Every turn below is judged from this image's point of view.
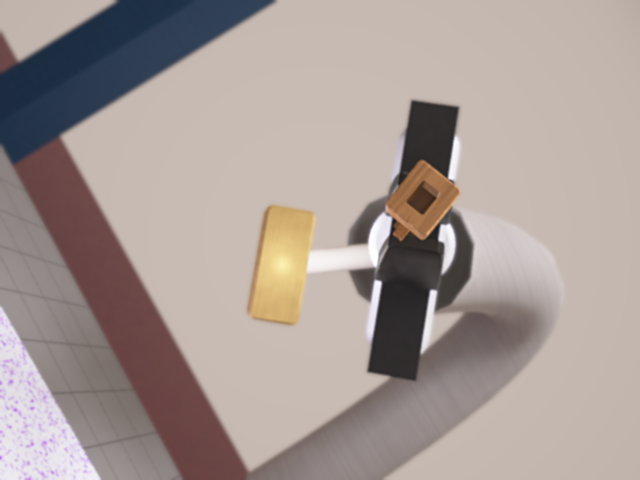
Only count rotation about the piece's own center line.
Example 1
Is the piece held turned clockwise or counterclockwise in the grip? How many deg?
clockwise, 30 degrees
